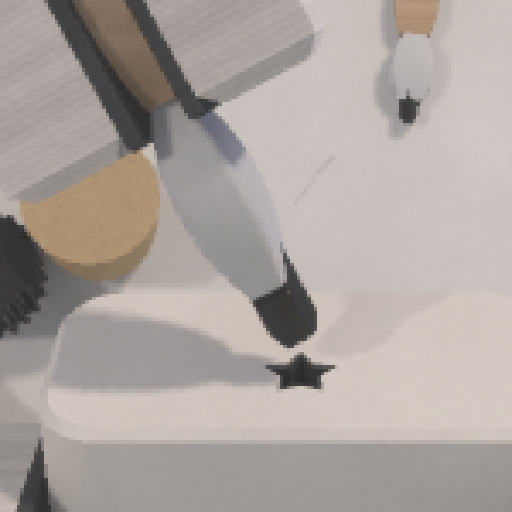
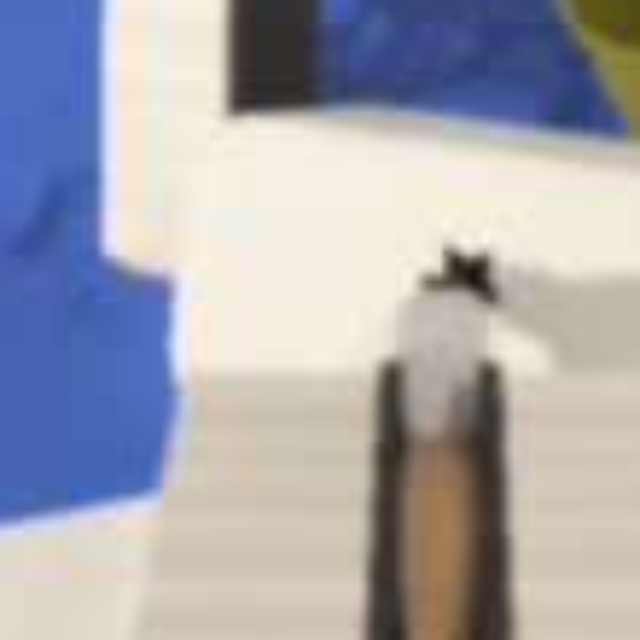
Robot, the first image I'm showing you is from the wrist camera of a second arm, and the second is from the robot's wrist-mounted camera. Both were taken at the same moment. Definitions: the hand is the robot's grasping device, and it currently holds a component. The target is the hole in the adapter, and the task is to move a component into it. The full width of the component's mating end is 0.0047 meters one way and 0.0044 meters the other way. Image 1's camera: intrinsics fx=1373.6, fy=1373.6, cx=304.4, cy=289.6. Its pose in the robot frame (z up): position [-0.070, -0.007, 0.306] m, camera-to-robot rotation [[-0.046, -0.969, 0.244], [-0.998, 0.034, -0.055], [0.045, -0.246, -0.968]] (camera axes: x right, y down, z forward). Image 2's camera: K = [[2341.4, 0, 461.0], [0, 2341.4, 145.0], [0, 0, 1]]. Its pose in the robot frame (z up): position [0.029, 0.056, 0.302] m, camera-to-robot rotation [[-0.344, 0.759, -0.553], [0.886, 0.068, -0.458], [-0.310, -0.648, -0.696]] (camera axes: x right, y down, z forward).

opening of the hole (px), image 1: (300, 372)
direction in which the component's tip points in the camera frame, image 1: [0.47, 0.87, 0.16]
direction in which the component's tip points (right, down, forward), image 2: [-0.01, -0.43, 0.90]
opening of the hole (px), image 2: (465, 282)
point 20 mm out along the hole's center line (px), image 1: (300, 163)
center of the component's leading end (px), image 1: (300, 340)
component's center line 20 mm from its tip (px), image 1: (186, 131)
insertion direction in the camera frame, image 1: [0.00, 0.85, 0.52]
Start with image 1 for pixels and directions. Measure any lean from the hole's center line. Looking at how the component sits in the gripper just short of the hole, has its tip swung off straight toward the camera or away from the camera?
Its tip has swung 21° toward the camera.
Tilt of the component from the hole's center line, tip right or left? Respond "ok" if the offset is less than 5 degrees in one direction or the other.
right
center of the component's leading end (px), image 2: (440, 289)
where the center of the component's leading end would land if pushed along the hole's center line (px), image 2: (465, 282)
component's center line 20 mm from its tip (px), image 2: (440, 462)
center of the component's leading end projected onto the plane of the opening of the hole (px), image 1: (300, 372)
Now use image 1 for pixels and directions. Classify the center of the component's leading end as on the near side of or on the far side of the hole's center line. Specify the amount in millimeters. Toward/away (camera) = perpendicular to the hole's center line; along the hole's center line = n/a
0.0 mm
